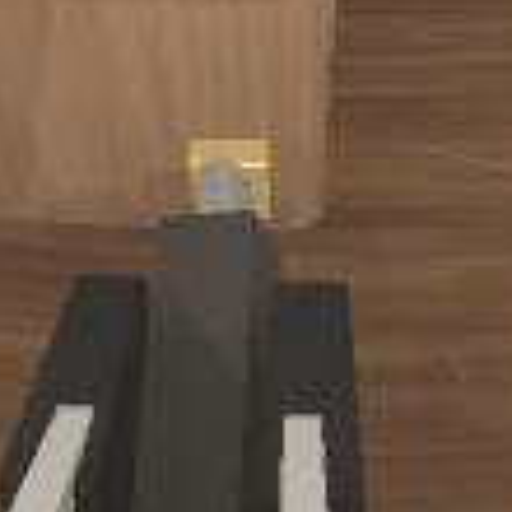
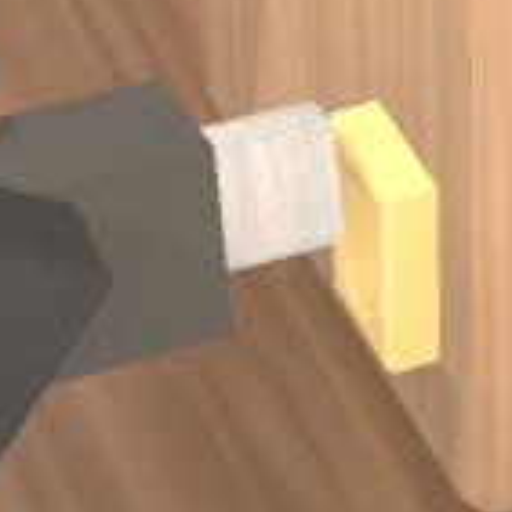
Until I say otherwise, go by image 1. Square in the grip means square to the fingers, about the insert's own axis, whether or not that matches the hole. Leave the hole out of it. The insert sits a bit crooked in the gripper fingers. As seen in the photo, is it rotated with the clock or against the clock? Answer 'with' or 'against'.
against

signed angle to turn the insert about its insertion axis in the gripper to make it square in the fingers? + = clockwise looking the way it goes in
+13°

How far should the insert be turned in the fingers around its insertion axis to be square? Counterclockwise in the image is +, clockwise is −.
-13°

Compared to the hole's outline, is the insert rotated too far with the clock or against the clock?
against

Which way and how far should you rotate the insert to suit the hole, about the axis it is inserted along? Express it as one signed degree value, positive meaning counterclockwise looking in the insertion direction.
-13°

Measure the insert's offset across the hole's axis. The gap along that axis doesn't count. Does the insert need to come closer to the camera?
No.
